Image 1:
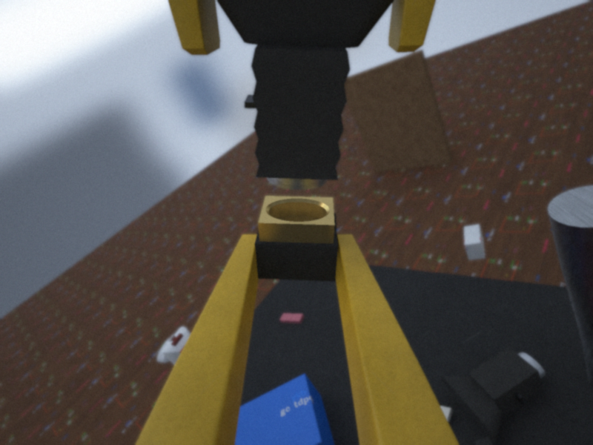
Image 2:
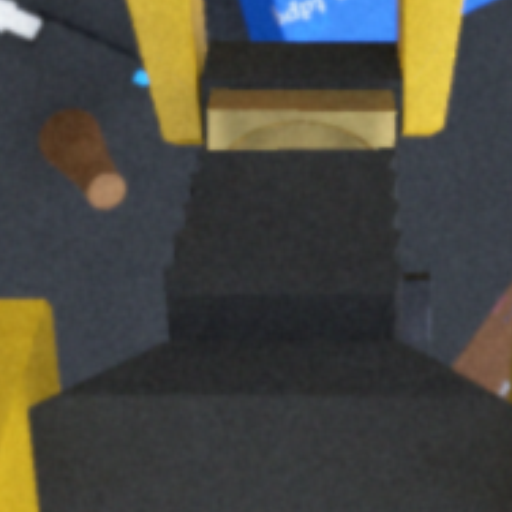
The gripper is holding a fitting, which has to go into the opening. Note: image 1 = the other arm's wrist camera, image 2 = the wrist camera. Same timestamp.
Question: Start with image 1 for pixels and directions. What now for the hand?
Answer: Roll the fitting 2° clockwise, as seen from its tail end. Then push it straight in.
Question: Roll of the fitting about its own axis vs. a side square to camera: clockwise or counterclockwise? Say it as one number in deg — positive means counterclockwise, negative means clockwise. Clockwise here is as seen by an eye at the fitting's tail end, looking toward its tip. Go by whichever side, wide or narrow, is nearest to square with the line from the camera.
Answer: 0
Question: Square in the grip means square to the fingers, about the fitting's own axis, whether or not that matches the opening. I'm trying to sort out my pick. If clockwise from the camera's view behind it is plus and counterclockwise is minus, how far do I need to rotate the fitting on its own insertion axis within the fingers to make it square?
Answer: 2°
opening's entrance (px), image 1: (297, 209)
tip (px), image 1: (296, 180)
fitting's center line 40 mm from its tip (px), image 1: (301, 49)
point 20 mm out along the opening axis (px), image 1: (297, 156)
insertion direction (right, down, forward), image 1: [0.00, 0.82, 0.57]
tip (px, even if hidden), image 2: (301, 209)
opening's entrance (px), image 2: (300, 172)
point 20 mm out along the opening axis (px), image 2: (299, 240)
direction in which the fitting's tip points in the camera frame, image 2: [0.08, -0.49, 0.87]
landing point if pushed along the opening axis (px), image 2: (301, 172)
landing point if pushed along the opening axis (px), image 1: (297, 209)
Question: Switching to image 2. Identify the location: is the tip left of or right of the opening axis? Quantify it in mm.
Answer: right, 0.2 mm
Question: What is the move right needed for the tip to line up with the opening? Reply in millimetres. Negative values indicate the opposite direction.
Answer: -0.2
